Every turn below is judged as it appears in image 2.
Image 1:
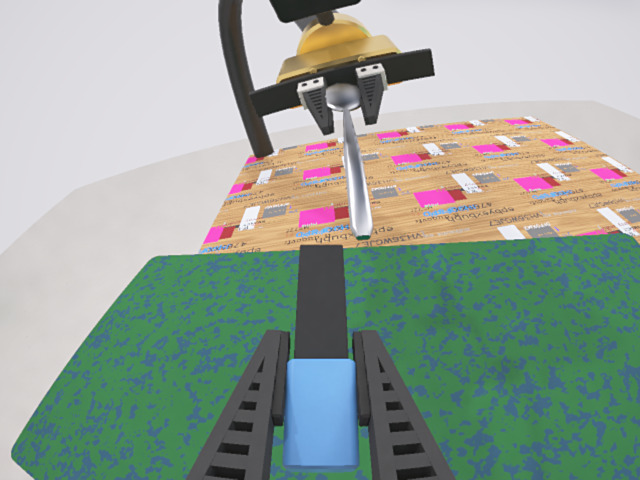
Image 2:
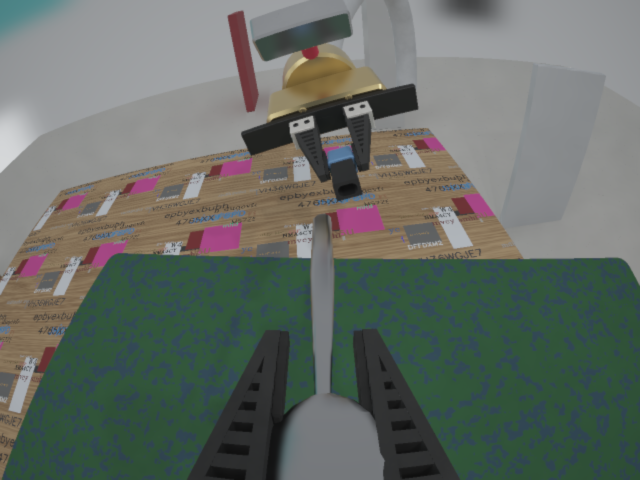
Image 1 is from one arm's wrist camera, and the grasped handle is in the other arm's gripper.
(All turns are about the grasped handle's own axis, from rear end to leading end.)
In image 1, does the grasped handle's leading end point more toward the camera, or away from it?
Toward

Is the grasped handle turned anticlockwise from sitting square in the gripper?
Yes
